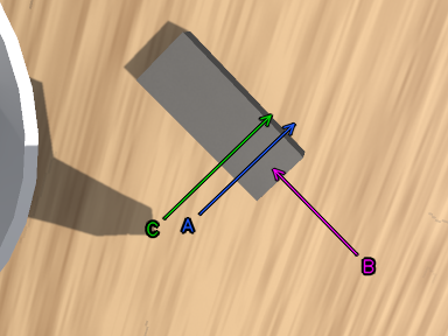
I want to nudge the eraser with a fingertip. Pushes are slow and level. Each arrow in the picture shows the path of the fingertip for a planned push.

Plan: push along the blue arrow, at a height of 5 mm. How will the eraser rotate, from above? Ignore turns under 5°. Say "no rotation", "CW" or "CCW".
CCW
